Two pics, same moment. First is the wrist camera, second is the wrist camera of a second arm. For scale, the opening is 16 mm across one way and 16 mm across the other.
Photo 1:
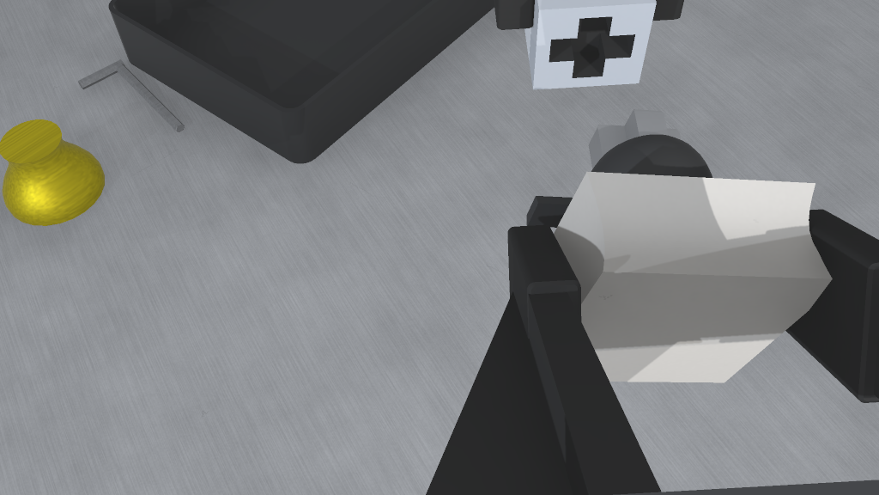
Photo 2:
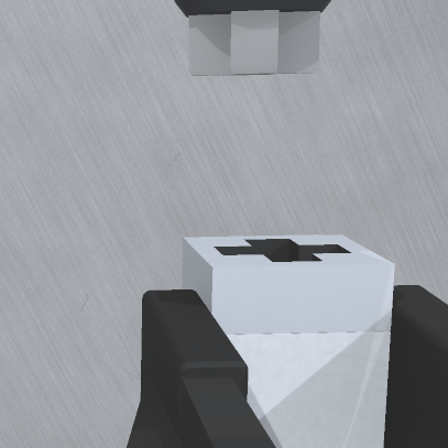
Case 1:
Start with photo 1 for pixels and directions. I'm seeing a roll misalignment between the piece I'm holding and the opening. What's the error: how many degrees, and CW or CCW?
11° CW
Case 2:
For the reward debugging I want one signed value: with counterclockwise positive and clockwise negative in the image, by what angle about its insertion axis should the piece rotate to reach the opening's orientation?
11°
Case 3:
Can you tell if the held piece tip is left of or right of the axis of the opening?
right
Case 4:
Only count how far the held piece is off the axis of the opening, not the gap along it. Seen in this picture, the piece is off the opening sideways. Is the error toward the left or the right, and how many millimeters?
Toward the right, 4 mm
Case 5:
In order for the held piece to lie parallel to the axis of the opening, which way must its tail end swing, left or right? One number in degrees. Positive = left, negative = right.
0
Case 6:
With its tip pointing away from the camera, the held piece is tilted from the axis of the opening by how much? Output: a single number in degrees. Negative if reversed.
-3
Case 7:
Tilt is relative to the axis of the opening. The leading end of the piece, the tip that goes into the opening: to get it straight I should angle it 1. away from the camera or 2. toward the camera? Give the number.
1
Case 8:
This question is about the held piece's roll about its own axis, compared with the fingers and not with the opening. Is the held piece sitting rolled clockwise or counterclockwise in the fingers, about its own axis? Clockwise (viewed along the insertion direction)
clockwise
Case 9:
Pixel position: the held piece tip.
(633, 135)
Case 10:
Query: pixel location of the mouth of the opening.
(591, 48)
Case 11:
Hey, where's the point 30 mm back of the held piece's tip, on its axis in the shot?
(662, 283)
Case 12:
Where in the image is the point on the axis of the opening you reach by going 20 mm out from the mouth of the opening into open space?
(606, 129)
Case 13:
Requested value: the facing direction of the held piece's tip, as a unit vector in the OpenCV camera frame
[-0.06, -0.87, 0.49]
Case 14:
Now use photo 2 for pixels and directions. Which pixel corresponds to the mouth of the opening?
(281, 249)
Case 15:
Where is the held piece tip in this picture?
(252, 74)
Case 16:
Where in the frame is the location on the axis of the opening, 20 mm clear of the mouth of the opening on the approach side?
(287, 88)
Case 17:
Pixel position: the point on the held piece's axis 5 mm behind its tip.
(253, 32)
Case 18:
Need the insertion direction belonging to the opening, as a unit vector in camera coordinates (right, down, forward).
[0.02, 0.97, 0.23]
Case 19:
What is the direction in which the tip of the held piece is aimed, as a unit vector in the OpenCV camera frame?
[0.02, 0.98, 0.19]
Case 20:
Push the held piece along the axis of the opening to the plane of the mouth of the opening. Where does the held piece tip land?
(246, 250)
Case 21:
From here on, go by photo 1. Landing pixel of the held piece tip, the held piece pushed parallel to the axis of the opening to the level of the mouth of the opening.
(614, 46)
